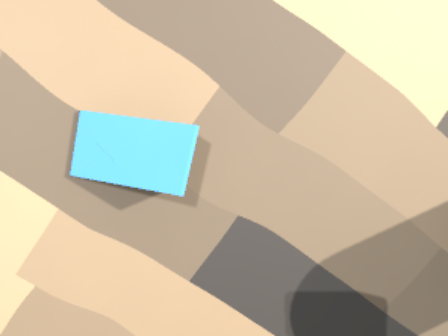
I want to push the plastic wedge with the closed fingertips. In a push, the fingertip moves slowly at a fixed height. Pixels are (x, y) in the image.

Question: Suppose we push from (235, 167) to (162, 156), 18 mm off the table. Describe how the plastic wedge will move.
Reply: It slides along with almost no turn.

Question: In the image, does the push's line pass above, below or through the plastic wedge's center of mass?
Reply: Through it

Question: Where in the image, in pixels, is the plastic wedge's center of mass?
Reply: (143, 153)

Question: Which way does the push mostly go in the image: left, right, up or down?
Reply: left
